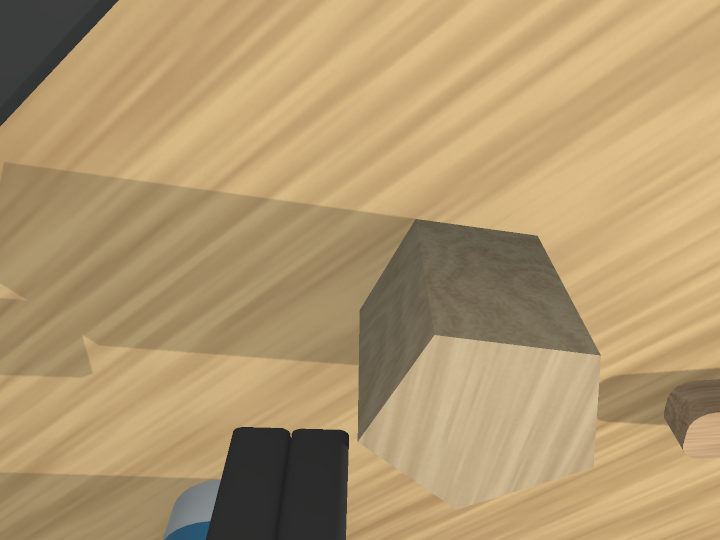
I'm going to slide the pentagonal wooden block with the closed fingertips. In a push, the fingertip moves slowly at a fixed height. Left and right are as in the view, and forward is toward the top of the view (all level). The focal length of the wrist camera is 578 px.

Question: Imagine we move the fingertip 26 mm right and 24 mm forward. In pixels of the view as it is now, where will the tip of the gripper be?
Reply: (415, 381)

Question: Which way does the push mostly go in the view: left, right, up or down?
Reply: right

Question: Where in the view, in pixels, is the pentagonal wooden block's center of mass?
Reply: (470, 353)

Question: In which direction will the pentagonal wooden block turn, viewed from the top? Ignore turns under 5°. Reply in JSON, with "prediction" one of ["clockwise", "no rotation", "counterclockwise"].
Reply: {"prediction": "clockwise"}
